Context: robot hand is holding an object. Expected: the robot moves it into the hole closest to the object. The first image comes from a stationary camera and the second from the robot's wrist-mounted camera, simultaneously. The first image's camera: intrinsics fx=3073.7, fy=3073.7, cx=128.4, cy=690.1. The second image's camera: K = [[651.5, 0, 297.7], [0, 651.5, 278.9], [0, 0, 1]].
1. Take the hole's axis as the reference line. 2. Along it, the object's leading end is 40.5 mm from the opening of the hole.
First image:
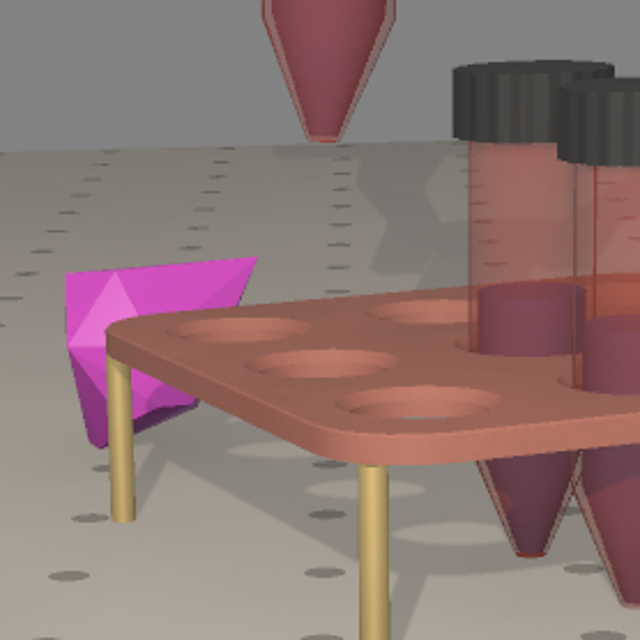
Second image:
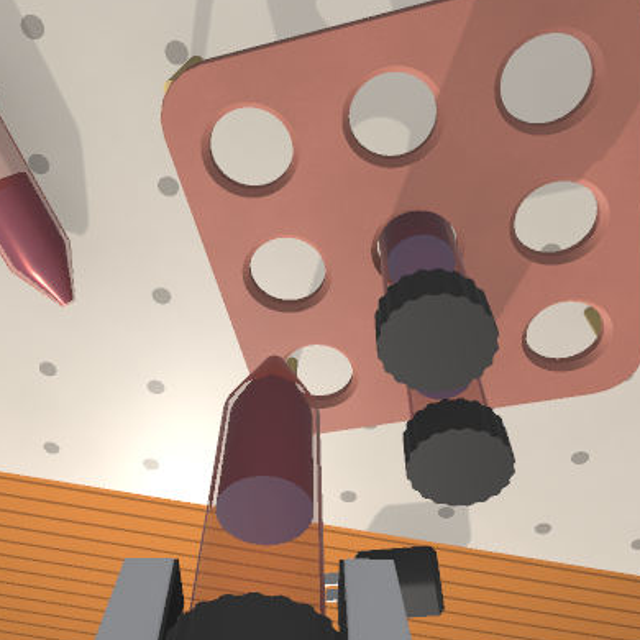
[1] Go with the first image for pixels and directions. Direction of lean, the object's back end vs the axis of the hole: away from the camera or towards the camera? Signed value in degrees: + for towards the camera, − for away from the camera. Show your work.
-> If it were straight, the object would be seen about 84° from end-on
It's seen about 85° from end-on
Its back end leans 85 - 84 = 1° away from the camera, so its tip points towards the camera
So: -1
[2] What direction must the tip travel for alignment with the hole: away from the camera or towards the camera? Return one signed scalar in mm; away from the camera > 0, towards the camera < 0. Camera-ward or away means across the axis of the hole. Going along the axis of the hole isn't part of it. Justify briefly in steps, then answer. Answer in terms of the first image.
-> The first image: tip at (323, 140), hole at (323, 363)
The second image: tip at (274, 364), hole at (286, 275)
Let g be the gap along the axis, d the offset away from the first image's camera, and s the offset to the right in the first image
s ≈ 0.6 mm
In the first image it looks 39.0 mm out along the axis: 0.98 g + 0.18 d = 39.0
In the second image it looks 24.3 mm out along the axis: 0.5 g - 0.87 d - 0.01 s = 24.3
Solving: g = 40.6 mm, d = -4.6 mm
So: 4.6
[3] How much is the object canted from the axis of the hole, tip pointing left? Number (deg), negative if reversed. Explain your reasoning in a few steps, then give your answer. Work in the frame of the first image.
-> Tip at (323, 140)
20 mm back along its center line: (328, 24)
If it were straight, that would be at (322, 25)
The difference has a component of 6.1 px right
At about 5.74 px/mm, that's 6.1 / 5.74 = 1.1 mm
Its back end leans asin(1.1 / 20) = 3° that way, so its tip points left
So: 3
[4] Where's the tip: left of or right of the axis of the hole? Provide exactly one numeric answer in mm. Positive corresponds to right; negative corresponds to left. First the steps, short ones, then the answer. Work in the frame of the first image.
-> Tip at (323, 140), hole at (323, 363)
Gap along the axis ≈ 40.5 mm
Pushed straight in, it lands at (327, 367)
Its miss has a component of 3.6 px right
Scale that way ≈ 5.55 px/mm
Offset = 3.6 / 5.55 = 0.6 mm
So: 0.6
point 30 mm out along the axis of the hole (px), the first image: (320, 197)
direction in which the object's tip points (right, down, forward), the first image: [-0.02, 0.97, 0.26]
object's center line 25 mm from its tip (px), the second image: (270, 427)
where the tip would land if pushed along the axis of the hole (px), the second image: (286, 288)
